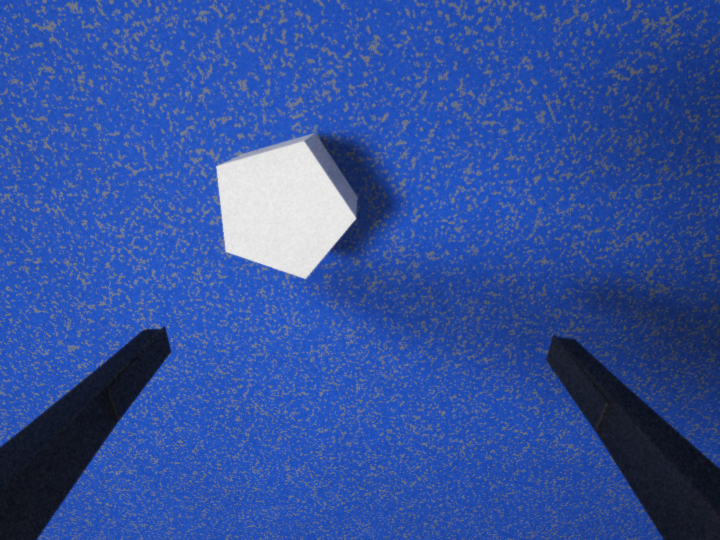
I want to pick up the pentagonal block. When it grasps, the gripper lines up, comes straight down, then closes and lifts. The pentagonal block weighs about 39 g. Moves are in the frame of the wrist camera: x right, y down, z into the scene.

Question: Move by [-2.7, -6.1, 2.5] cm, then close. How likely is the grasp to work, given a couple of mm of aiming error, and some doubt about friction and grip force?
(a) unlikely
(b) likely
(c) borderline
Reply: b

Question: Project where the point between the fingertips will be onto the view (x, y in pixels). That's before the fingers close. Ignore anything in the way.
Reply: [282, 156]

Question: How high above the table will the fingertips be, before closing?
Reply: 1.4 cm
